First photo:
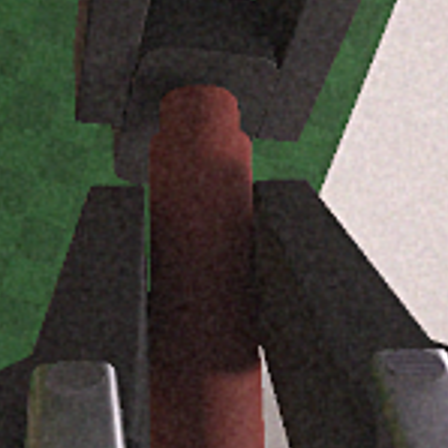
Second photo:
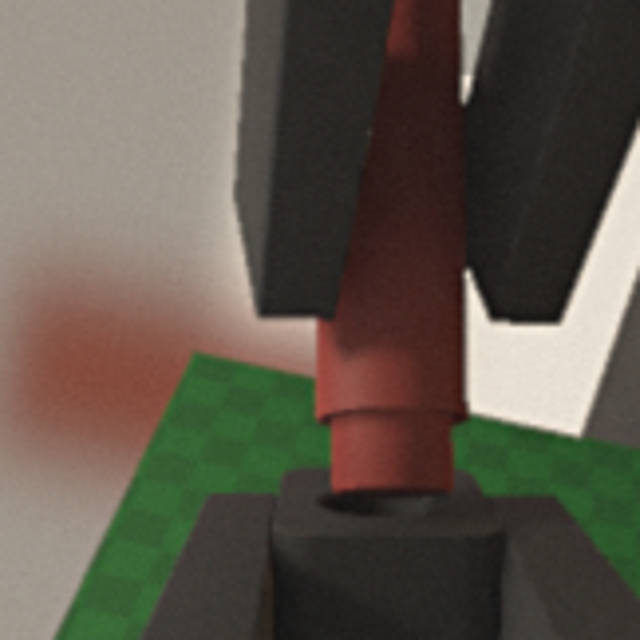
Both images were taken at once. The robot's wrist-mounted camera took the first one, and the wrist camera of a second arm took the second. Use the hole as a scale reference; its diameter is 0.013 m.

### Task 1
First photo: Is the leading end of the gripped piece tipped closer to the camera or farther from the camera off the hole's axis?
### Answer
closer
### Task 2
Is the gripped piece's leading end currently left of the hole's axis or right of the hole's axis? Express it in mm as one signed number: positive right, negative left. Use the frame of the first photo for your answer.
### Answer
0.5
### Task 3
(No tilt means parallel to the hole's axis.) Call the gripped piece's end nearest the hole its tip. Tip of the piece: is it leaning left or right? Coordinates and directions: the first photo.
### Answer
Right.
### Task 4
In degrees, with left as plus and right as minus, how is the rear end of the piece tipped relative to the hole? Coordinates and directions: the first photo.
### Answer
+6°
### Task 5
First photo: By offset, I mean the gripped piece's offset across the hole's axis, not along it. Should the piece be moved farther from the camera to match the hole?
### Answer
Yes
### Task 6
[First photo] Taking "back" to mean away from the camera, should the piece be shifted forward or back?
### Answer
back
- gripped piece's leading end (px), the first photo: (198, 102)
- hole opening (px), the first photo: (197, 115)
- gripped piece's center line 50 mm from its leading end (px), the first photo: (205, 422)
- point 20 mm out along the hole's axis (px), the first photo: (209, 207)
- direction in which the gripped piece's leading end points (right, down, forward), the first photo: [0.00, -0.90, 0.45]
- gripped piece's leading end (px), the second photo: (393, 492)
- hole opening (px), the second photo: (379, 501)
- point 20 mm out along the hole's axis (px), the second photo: (382, 317)
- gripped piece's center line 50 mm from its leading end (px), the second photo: (390, 44)
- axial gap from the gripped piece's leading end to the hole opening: 2.1 mm
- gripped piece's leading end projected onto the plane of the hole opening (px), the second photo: (392, 512)
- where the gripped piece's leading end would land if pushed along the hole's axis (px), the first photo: (197, 93)
